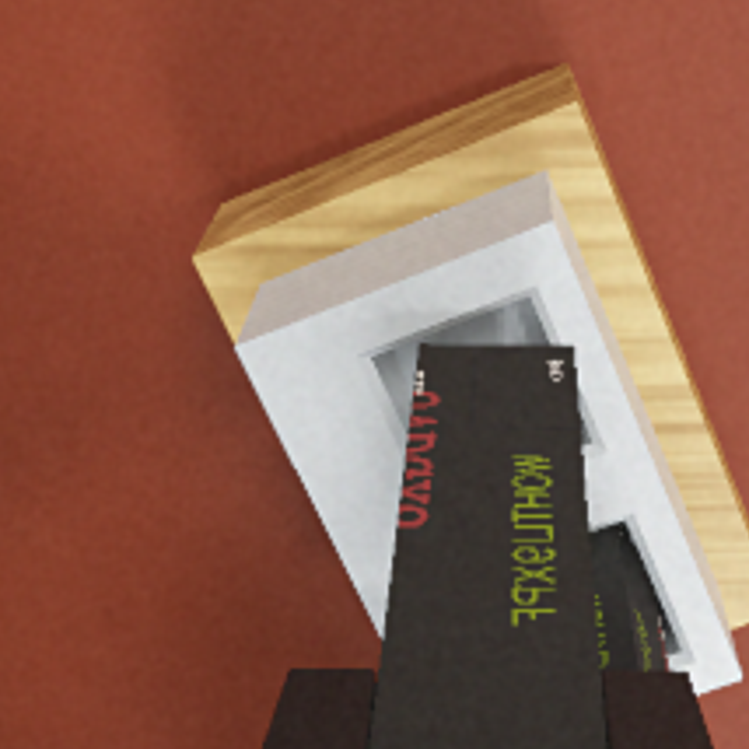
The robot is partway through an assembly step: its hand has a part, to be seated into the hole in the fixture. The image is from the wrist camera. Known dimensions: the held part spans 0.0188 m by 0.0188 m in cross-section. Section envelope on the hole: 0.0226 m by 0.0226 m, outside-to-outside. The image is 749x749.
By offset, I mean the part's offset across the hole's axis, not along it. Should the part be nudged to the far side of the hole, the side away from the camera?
Yes
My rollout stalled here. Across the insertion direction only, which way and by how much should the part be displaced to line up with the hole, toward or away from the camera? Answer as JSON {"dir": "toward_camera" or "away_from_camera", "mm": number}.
{"dir": "away_from_camera", "mm": 4}
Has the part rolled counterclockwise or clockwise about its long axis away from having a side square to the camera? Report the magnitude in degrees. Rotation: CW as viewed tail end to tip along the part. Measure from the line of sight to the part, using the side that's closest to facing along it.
Counterclockwise, 1°
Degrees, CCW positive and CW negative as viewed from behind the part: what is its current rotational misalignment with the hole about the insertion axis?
-23°
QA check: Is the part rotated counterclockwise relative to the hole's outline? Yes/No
No
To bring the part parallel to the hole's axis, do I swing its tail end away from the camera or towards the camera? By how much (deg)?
Towards, 4°
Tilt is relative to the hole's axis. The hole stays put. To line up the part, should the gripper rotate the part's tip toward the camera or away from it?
Rotate the tip 4° away from the camera.
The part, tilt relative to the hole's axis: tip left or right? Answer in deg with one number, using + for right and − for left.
1
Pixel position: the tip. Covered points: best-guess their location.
[496, 412]
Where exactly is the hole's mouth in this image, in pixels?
[482, 404]
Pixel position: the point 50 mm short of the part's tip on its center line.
[491, 653]
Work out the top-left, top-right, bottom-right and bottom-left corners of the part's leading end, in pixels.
[419, 343], [574, 344], [570, 479], [421, 478]
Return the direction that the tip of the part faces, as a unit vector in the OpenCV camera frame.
[0.01, -0.43, 0.90]
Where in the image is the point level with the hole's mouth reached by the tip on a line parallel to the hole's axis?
[496, 375]
